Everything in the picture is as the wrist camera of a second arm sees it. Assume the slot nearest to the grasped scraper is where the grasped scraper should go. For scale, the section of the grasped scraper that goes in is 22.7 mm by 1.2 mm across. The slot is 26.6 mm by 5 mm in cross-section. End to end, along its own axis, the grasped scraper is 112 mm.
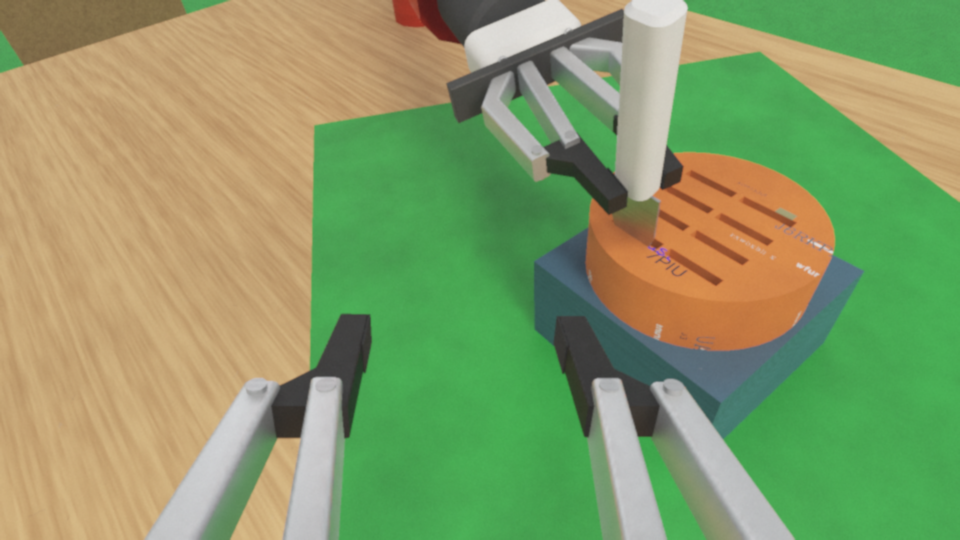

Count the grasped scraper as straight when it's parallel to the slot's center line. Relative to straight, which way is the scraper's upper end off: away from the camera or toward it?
Its upper end is off toward the camera.

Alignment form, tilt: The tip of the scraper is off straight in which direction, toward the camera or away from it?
The tip is off straight by 13° away from the camera.

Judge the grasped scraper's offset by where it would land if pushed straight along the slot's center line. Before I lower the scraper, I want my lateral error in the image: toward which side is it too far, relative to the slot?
The left.

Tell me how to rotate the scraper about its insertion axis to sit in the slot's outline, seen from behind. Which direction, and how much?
Clockwise, 3 degrees

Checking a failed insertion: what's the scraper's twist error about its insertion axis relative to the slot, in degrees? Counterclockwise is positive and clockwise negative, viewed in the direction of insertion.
3°

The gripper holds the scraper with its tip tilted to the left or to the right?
The tip is tilted to the right.

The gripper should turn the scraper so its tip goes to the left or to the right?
So the tip goes to the left.

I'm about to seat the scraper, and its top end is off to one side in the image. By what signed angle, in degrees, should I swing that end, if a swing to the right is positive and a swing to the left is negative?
2°

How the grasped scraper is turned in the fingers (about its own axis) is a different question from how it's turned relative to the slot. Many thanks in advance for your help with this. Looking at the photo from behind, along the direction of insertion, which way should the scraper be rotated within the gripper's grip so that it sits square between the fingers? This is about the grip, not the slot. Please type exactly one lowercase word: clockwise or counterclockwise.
clockwise

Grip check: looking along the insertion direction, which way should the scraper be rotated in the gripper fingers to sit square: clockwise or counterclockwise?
Clockwise

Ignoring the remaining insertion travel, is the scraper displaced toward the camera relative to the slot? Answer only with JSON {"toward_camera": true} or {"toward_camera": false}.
{"toward_camera": true}
